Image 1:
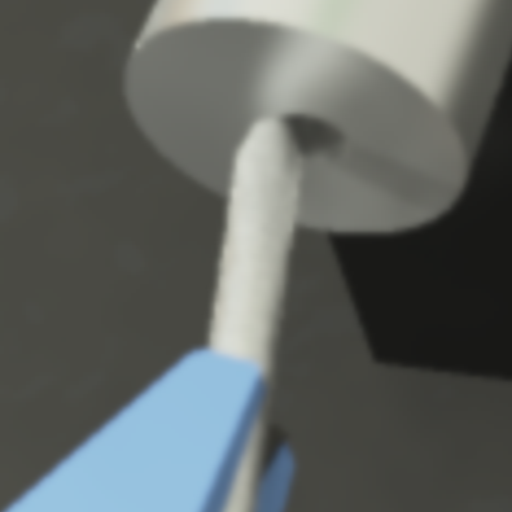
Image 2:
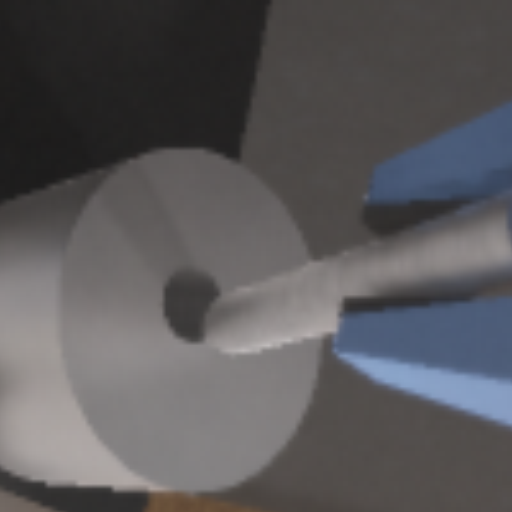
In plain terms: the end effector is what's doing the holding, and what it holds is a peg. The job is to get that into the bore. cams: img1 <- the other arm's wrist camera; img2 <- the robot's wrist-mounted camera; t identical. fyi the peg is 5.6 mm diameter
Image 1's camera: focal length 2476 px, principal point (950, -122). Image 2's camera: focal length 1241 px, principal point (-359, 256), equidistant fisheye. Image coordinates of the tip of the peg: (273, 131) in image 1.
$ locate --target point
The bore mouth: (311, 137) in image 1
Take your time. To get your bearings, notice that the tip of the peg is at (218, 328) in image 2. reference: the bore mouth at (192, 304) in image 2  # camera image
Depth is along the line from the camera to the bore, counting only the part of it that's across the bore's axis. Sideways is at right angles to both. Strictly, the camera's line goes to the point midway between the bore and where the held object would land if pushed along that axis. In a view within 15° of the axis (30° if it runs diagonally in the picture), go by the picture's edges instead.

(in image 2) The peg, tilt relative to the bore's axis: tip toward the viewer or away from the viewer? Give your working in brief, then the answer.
If it were straight, the peg would be seen about 40° from end-on
It's seen about 26° from end-on
Its rear end leans 40 - 26 = 14° toward the viewer, so its tip points away from the viewer
Final answer: away
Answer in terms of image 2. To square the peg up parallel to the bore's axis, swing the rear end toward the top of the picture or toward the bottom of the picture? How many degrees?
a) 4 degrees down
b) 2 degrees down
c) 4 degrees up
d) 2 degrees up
a
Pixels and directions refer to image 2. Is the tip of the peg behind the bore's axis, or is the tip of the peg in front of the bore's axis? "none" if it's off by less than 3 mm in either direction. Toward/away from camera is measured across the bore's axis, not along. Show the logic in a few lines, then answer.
Image 2: tip at (218, 328), bore at (192, 304)
Image 1: tip at (273, 131), bore at (311, 137)
Let g be the gap along the axis, d the offset away from image 2's camera, and s the offset downward in image 2
s ≈ 2.5 mm
In image 2 it looks 2.2 mm out along the axis: 0.62 g + 0.78 d - 0.01 s = 2.2
In image 1 it looks 0.7 mm out along the axis: 0.85 g + 0.42 d - 0.32 s = 0.7
Solving: g = 0.6 mm, d = 2.4 mm
Final answer: none
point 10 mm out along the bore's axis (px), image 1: (274, 226)
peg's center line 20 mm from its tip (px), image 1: (248, 309)
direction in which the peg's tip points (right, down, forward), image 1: [-0.09, -0.70, 0.71]
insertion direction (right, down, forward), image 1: [0.16, -0.73, 0.67]
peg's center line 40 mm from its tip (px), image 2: (462, 254)
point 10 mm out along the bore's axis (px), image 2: (261, 293)
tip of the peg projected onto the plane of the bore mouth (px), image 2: (214, 328)
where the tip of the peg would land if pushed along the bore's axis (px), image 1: (275, 126)
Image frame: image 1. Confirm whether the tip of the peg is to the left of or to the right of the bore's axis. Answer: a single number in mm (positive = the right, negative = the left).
-3.4
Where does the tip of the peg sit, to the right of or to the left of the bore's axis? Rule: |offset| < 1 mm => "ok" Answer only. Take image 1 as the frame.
left
